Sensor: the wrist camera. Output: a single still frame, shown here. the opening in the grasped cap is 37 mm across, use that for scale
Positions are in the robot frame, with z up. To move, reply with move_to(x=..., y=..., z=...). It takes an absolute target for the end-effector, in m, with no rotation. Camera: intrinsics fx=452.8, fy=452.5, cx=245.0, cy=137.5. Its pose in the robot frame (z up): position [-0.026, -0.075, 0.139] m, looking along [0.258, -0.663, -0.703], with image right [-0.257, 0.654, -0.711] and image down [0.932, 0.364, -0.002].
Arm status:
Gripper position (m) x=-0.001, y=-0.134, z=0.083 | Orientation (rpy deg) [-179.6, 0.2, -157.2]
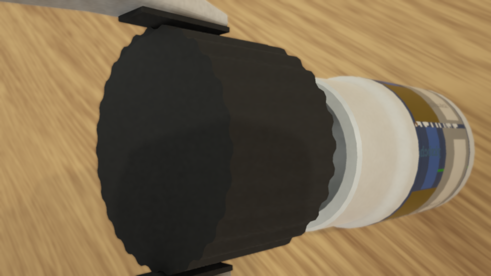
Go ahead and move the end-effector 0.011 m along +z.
move_to(x=-0.001, y=-0.134, z=0.094)
